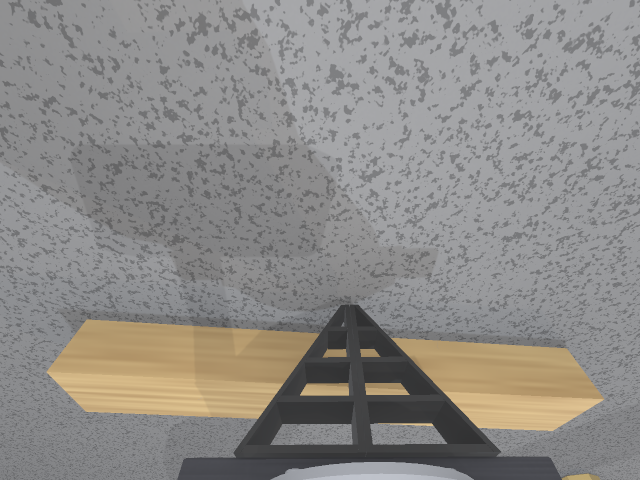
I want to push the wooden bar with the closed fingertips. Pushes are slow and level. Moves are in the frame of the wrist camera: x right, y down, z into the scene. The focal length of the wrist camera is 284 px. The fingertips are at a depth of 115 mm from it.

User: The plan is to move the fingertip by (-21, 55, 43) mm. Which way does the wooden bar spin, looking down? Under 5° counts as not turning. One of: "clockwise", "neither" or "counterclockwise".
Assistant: counterclockwise

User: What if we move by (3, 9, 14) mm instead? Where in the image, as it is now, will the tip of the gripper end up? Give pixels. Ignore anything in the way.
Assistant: (352, 324)

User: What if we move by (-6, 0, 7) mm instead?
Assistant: (332, 308)
